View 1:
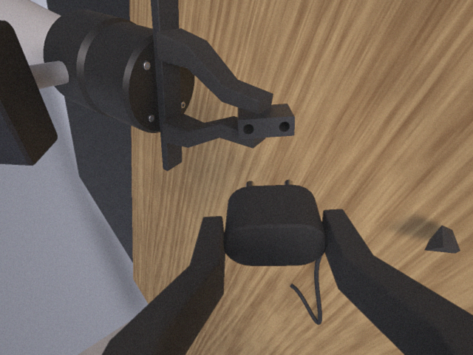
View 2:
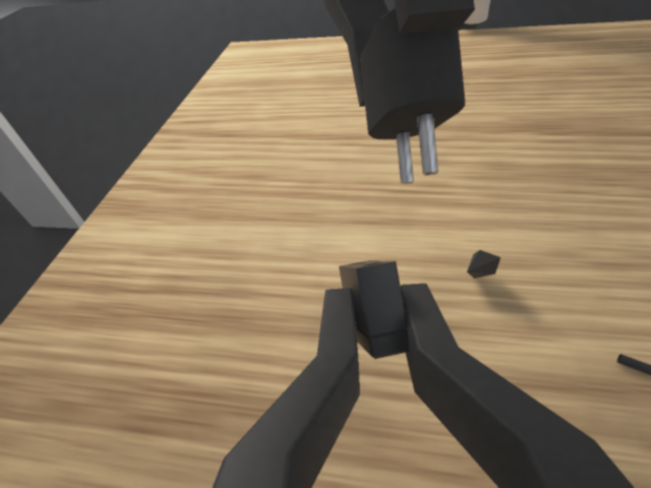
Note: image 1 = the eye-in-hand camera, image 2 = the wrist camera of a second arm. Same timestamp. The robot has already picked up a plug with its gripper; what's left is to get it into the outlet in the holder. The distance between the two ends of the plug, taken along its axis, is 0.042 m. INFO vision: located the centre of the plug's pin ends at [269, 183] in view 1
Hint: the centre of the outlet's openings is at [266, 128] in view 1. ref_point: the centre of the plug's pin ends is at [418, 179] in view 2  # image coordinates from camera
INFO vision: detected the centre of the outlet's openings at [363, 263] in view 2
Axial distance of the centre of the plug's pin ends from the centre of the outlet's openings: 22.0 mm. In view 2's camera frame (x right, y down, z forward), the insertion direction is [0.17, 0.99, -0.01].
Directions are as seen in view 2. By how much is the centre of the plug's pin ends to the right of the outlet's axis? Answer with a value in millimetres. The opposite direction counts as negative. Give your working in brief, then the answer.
Tip at [418, 179], outlet at [363, 263]
Gap along the axis ≈ 22.0 mm
Pushed straight in, it lands at [431, 251]
Its miss has a component of 68.2 px to the right
Scale that way ≈ 3.41 px/mm
Offset = 68.2 / 3.41 = 20.0 mm
Final answer: 20.0

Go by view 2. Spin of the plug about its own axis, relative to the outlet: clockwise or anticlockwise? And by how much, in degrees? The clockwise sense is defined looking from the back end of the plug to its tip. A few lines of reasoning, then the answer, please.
Across its tip, its midline runs from [411, 180] to [424, 179]
Matched to the outlet, that would run from [411, 180] to [424, 179]
So it's rolled about 0°
Final answer: 0°

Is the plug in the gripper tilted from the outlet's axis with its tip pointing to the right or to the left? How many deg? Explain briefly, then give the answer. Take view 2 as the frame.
Tip at [418, 179]
30 mm back along its center line: [408, 79]
If it were straight, that would be at [400, 82]
The difference has a component of 7.4 px to the right
At about 3.45 px/mm, that's 7.4 / 3.45 = 2.1 mm
Its back end leans asin(2.1 / 30) = 4° that way, so its tip points to the left
Final answer: 4° left

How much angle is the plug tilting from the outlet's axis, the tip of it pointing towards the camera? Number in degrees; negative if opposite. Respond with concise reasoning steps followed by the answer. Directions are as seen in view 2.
If it were straight, the plug would be seen about 97° from end-on
It's seen about 96° from end-on
Its back end leans 97 - 96 = 1° nearer to the camera, so its tip points further from the camera
Final answer: -1

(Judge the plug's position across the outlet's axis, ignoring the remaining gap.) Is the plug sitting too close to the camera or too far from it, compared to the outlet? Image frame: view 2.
Too far

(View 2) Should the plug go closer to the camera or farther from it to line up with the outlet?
Closer
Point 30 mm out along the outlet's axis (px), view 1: [272, 152]
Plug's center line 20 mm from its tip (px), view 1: [271, 209]
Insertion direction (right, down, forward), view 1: [0.00, -0.51, 0.86]
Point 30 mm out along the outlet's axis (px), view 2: [346, 164]
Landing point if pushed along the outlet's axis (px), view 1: [265, 162]
